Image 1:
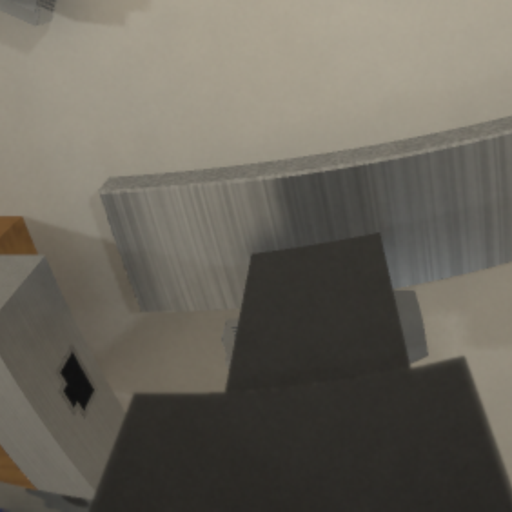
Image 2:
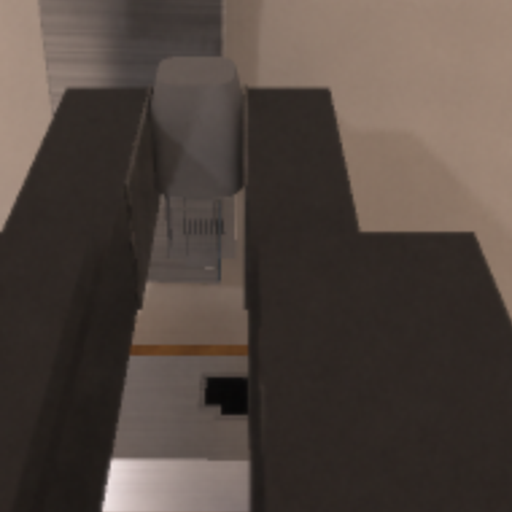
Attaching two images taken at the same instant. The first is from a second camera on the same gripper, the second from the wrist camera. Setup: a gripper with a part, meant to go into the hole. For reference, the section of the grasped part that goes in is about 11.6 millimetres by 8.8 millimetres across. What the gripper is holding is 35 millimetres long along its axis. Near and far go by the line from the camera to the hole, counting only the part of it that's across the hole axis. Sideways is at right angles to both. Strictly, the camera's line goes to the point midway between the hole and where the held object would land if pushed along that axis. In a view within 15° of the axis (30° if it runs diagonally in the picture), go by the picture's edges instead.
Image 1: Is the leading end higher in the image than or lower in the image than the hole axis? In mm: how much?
6.4 mm higher
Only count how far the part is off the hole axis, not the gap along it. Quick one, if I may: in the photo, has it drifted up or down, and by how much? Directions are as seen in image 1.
Up, 6.4 mm
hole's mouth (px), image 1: [77, 381]
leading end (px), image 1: [231, 351]
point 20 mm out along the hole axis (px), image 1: [167, 385]
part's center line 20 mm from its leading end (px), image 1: [338, 339]
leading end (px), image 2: [203, 248]
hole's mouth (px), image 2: [235, 391]
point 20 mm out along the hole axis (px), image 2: [234, 319]
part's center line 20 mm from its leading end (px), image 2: [199, 153]
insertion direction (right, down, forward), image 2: [0.00, 0.84, 0.54]
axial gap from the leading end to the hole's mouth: 34.1 mm
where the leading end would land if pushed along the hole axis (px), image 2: [208, 378]
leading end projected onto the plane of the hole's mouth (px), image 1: [72, 352]
